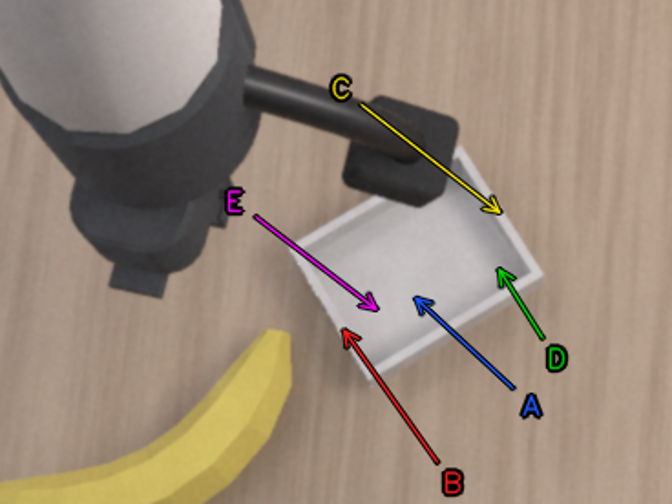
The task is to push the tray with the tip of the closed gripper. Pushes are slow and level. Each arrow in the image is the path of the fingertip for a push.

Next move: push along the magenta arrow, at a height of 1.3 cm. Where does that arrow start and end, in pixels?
From (255, 216) to (375, 308)

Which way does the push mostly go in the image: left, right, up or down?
right

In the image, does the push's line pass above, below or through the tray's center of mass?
Below it

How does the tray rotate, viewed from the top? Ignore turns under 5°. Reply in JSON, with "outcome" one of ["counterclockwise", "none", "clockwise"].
{"outcome": "counterclockwise"}
